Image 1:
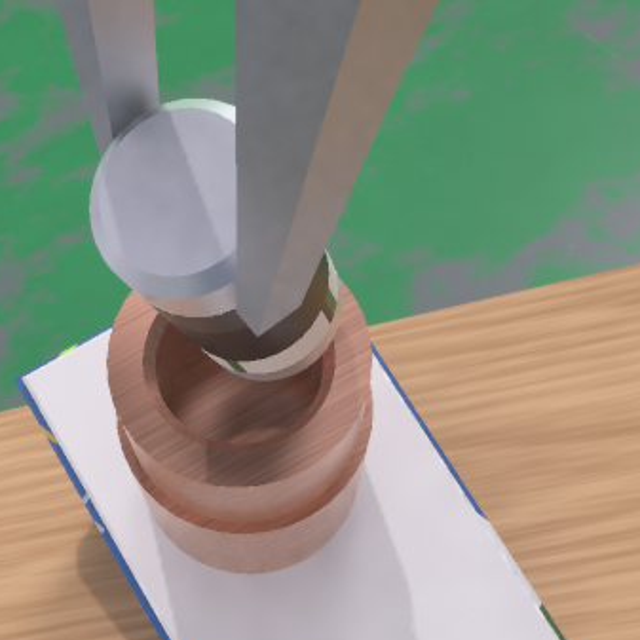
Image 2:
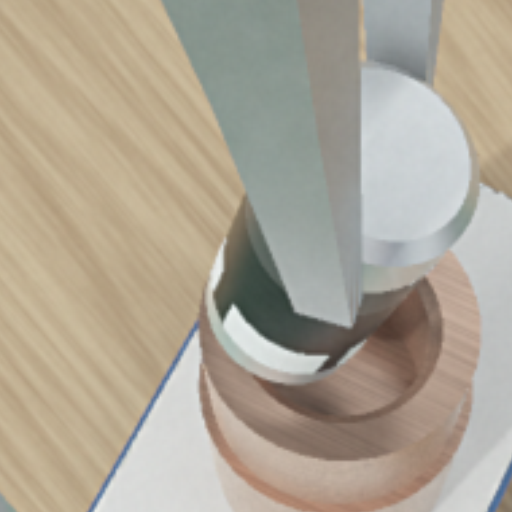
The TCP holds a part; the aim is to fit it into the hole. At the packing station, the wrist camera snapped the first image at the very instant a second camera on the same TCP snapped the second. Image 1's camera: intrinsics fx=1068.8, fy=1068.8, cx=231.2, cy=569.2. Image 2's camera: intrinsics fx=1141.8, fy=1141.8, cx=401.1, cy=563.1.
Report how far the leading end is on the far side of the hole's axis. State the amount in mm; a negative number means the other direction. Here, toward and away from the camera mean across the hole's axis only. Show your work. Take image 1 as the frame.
Image 1: leading end at (270, 309), hole at (238, 359)
Image 2: leading end at (284, 310), hole at (341, 325)
Let g be the gap along the axis, d the offset away from image 1's camera, and s the offset to the right in image 1
s ≈ 5.6 mm
In image 1 it looks 7.0 mm out along the axis: 0.39 g + 0.92 d - 0.04 s = 7.0
In image 2 it looks 1.5 mm out along the axis: 0.42 g - 0.6 d + 0.68 s = 1.5
Solving: g = 3.6 mm, d = 6.3 mm
Final answer: 6.3
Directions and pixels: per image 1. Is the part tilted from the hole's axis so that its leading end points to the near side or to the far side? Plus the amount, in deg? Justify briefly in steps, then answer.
Leading end at (270, 309)
30 mm back along its center line: (221, 245)
If it were straight, that would be at (267, 207)
The difference has a component of 30.1 px to the near side
At about 7.08 px/mm, that's 30.1 / 7.08 = 4.3 mm
Its rear end leans asin(4.3 / 30) = 8° that way, so its leading end points to the far side
Final answer: 8 degrees to the far side
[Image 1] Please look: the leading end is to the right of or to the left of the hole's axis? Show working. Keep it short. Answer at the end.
Leading end at (270, 309), hole at (238, 359)
Gap along the axis ≈ 3.6 mm
Pushed straight in, it lands at (271, 319)
Its miss has a component of 35.1 px right
Scale that way ≈ 6.28 px/mm
Offset = 35.1 / 6.28 = 5.6 mm
Final answer: right
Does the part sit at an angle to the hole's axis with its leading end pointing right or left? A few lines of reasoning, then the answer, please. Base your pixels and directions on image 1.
Leading end at (270, 309)
30 mm back along its center line: (221, 245)
If it were straight, that would be at (267, 207)
The difference has a component of 49.2 px left
At about 7.75 px/mm, that's 49.2 / 7.75 = 6.3 mm
Its rear end leans asin(6.3 / 30) = 12° that way, so its leading end points right
Final answer: right
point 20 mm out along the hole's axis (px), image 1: (232, 303)
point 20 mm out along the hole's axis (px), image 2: (345, 261)
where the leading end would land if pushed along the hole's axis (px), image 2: (284, 320)
